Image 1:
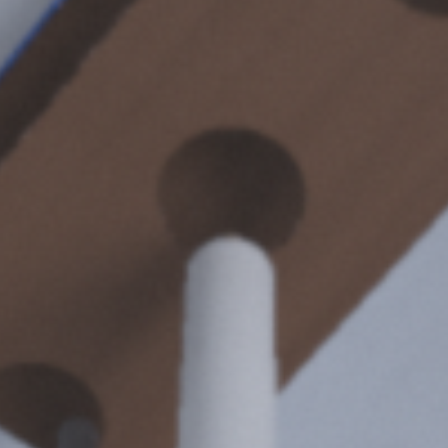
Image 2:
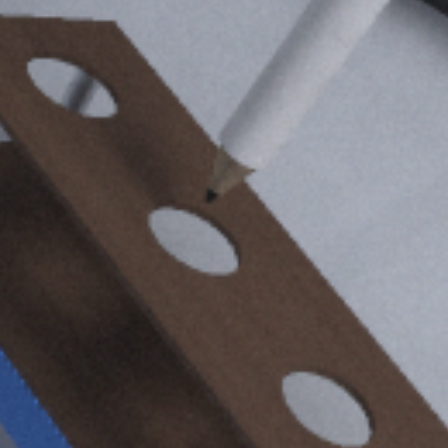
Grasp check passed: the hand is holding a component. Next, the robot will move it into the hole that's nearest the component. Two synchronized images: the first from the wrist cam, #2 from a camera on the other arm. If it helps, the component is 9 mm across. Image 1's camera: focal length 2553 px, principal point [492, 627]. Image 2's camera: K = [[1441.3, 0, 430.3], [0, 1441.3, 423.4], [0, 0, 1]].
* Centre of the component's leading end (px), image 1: [230, 236]
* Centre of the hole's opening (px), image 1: [231, 196]
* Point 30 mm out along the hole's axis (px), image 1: [238, 322]
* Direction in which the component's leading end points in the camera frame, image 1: [-0.08, -0.52, 0.85]
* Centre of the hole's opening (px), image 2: [196, 237]
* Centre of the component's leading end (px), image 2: [206, 201]
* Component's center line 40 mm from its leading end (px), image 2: [345, 6]
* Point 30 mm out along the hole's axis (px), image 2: [285, 96]
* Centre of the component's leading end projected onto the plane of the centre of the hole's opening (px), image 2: [187, 232]
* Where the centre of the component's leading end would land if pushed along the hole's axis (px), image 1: [229, 209]
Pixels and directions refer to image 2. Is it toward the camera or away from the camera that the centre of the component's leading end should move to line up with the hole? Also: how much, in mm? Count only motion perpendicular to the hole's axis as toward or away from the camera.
Toward, 0.1 mm
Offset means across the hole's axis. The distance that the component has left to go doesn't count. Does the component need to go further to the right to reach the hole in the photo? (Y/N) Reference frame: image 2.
Y
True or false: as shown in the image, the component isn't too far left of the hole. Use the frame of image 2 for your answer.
False
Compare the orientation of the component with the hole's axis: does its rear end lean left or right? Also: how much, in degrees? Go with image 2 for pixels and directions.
Right, 3°
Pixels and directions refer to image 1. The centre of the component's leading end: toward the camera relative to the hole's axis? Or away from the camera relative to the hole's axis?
Away
